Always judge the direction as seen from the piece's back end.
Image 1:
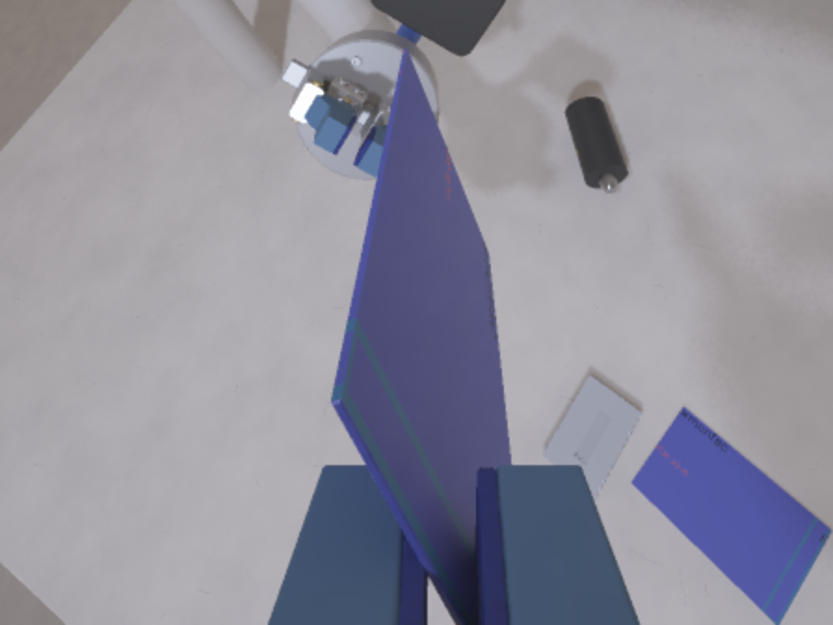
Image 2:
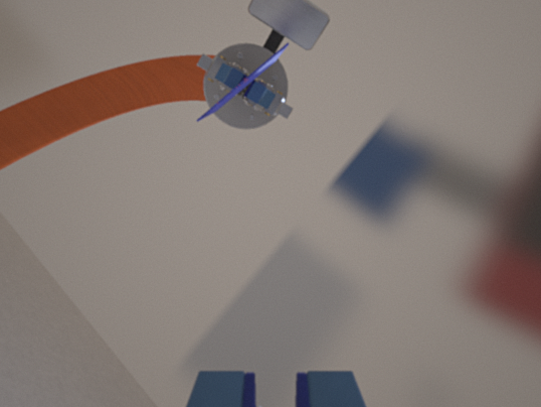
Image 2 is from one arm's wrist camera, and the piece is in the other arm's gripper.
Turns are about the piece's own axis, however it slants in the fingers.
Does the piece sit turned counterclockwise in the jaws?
yes

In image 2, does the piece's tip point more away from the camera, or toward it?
toward

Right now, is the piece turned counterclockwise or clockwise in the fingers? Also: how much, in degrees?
counterclockwise, 19.8 deg
